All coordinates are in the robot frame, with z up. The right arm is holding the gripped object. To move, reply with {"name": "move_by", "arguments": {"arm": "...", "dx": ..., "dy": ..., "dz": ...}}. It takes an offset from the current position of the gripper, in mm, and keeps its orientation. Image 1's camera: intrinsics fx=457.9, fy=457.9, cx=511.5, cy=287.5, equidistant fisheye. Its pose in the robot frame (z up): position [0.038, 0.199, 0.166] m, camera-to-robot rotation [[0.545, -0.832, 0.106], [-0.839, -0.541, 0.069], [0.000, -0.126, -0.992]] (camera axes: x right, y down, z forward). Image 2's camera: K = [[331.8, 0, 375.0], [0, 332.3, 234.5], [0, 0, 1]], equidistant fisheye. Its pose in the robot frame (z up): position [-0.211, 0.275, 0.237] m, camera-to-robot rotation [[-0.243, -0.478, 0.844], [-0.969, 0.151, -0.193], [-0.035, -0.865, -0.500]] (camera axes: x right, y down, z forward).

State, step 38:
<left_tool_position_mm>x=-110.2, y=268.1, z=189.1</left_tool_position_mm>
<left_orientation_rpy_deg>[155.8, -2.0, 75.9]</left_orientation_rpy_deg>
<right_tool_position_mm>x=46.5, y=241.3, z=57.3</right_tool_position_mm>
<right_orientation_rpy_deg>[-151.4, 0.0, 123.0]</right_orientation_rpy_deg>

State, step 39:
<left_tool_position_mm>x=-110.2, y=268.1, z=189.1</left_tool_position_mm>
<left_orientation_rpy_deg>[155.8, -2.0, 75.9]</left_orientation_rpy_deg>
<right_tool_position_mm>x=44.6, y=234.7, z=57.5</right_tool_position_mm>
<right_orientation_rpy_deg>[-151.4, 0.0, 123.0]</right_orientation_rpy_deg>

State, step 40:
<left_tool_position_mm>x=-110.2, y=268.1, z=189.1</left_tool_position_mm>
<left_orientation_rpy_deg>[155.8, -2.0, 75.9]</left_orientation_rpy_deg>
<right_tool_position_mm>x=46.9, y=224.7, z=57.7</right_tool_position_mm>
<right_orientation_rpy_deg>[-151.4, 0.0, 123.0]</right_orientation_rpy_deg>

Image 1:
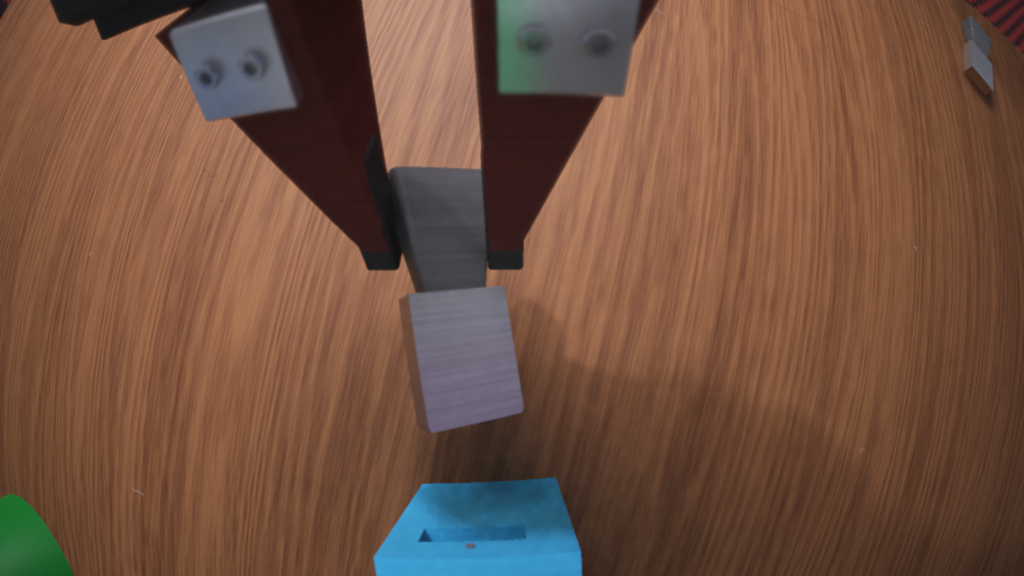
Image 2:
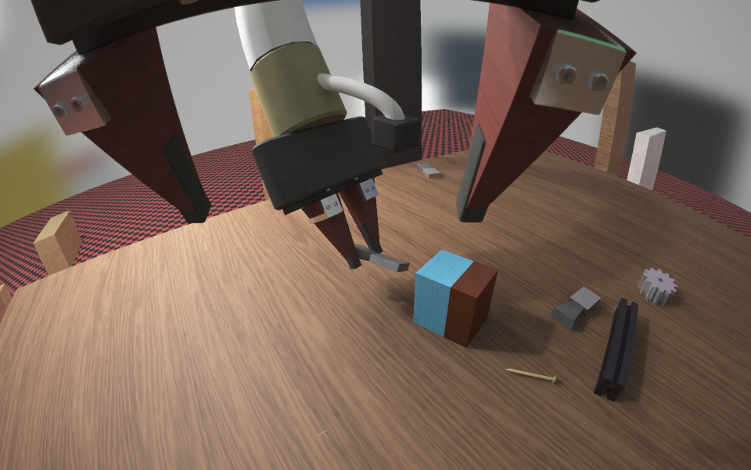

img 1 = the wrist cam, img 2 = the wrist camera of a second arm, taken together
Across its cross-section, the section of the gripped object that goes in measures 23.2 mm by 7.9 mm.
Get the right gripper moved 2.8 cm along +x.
{"name": "move_by", "arguments": {"arm": "right", "dx": 28.0, "dy": 0.0, "dz": 0.0}}
